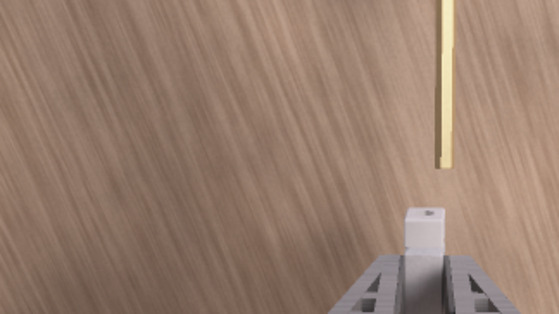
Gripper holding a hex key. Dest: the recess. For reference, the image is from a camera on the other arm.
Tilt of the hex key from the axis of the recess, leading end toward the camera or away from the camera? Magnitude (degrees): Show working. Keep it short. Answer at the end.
If it were straight, the hex key would be seen about 76° from end-on
It's seen about 84° from end-on
Its tail end leans 84 - 76 = 8° away from the camera, so its leading end points toward the camera
Answer: 8° toward
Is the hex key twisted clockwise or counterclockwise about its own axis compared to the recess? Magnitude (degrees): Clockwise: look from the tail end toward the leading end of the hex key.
Can't tell exactly from this view: somewhere between 22° clockwise and 18° counterclockwise. I'd look again from closer, or from another side.
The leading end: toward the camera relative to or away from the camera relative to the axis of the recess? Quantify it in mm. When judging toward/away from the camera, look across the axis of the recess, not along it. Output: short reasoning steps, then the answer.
Leading end at [444, 168], recess at [424, 213]
Gap along the axis ≈ 8.9 mm
Pushed straight in, it lands at [444, 219]
Its miss has a component of 6.3 px toward the camera
Scale that way ≈ 1.72 px/mm
Offset = 6.3 / 1.72 = 3.7 mm
Answer: 3.7 mm toward
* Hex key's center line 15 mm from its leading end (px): [445, 77]
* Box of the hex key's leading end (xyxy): [435, 167, 454, 169]
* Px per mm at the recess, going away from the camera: 1.7
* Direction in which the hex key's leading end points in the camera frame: [0.00, 0.99, 0.15]
